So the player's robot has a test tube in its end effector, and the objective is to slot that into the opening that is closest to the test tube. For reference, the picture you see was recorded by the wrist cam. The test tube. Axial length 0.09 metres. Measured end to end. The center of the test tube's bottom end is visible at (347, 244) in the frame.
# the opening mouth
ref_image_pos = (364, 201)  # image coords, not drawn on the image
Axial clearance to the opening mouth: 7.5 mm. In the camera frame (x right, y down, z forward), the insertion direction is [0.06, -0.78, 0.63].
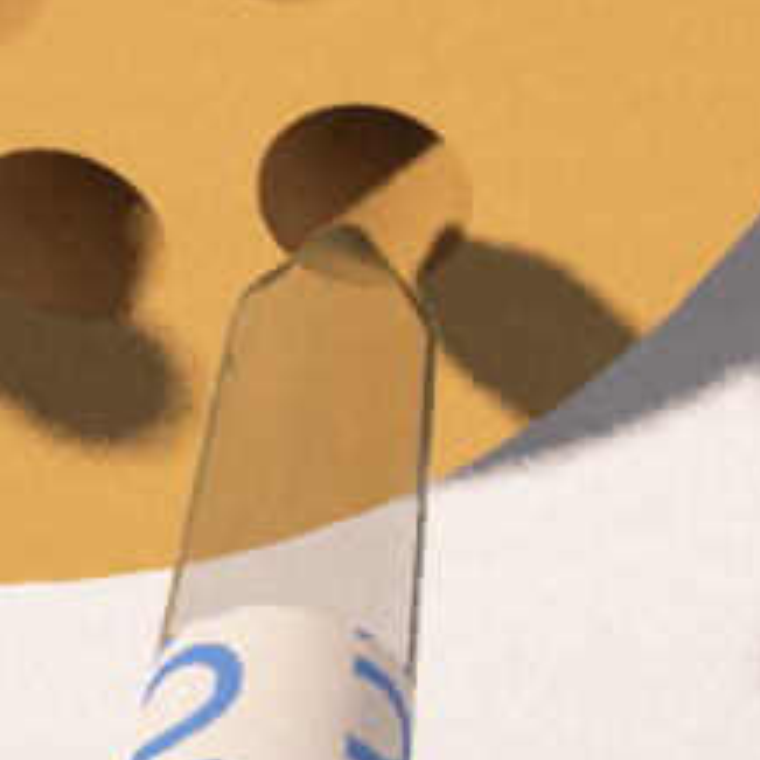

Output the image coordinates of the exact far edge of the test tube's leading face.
(344, 264)
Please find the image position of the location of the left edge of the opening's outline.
(256, 181)
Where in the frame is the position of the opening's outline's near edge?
(379, 106)
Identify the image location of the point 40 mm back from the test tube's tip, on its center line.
(291, 639)
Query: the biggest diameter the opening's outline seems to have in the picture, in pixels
217 px
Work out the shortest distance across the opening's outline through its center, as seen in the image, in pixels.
181 px
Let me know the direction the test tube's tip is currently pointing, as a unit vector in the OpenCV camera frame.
[0.03, -0.73, 0.68]
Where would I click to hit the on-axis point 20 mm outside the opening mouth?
(337, 372)
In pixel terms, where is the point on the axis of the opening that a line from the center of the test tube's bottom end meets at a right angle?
(355, 261)
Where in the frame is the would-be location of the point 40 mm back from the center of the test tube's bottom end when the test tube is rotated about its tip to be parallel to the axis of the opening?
(278, 672)
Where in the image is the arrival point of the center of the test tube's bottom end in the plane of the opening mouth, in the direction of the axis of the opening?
(357, 184)
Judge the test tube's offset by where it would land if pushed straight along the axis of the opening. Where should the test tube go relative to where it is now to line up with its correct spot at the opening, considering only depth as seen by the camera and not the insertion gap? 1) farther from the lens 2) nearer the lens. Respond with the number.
1
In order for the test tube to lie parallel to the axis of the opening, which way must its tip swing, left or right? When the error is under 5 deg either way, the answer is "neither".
neither
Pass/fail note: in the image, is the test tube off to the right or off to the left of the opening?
Off to the left
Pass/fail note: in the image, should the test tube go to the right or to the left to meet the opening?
To the right
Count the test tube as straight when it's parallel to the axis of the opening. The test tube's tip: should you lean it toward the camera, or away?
toward
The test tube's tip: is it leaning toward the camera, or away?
away
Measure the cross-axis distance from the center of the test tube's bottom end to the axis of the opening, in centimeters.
0.2 cm
